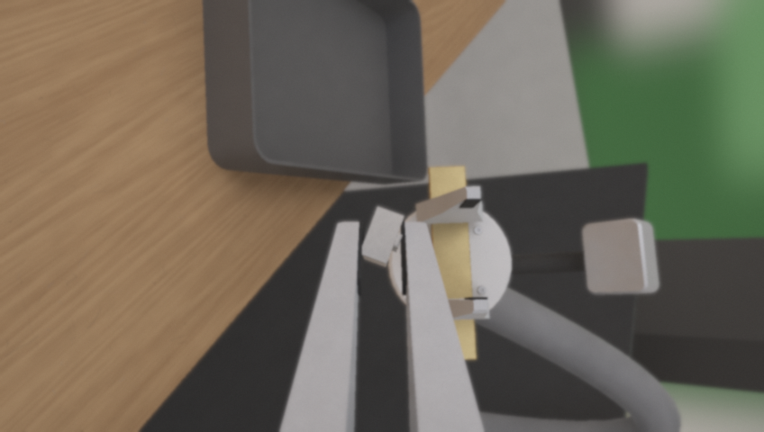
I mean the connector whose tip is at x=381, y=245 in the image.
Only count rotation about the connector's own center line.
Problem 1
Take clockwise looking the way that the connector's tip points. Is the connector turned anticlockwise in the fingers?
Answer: no
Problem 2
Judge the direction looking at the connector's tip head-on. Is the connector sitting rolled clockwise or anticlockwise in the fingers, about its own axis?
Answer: anticlockwise
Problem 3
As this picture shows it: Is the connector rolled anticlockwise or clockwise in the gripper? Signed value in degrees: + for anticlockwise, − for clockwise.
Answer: -20.2
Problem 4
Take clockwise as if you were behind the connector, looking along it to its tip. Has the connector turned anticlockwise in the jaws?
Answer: no
